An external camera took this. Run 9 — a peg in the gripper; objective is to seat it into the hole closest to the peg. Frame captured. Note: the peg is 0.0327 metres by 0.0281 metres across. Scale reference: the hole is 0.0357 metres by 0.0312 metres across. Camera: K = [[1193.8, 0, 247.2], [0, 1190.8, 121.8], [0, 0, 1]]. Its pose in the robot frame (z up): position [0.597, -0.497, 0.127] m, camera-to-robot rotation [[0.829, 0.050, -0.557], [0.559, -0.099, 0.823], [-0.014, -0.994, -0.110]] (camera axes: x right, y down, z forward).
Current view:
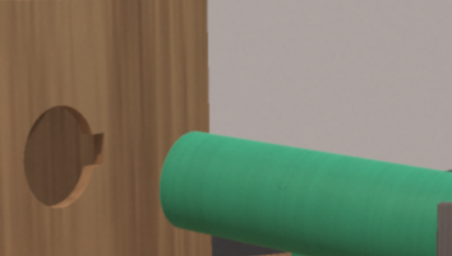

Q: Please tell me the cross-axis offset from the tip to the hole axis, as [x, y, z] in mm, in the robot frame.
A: [0.0, -4.6, 4.3]

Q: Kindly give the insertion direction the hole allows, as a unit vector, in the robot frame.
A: [-1.00, 0.00, 0.00]

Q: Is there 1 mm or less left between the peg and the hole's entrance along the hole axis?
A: No

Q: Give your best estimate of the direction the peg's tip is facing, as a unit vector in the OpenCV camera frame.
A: [-0.82, -0.12, 0.55]

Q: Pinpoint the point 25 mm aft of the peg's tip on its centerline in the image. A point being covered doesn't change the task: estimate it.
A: (263, 193)

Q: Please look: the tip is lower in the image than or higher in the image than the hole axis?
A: Lower

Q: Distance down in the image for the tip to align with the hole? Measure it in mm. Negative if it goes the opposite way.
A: -3.4

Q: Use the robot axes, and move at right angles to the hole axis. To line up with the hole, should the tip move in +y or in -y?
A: -y

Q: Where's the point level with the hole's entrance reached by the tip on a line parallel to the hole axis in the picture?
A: (71, 168)

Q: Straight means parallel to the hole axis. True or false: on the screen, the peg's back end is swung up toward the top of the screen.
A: False

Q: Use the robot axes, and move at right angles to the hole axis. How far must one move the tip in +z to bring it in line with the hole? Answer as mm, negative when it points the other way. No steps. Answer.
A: 4.3

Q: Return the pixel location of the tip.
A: (190, 180)

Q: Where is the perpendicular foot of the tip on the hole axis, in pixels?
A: (180, 167)

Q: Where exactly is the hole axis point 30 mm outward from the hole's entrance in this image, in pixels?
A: (137, 163)

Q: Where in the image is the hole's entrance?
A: (60, 156)

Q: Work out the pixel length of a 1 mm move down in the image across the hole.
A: 3.3

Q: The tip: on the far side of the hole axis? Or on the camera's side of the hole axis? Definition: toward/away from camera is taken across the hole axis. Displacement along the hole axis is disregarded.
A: Far side

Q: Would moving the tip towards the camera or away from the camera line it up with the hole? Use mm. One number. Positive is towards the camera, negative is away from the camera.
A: 5.4

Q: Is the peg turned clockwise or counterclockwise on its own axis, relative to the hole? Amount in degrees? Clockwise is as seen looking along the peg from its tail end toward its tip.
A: 8.0° clockwise

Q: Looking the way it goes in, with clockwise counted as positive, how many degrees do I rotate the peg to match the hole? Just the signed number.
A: -8.0
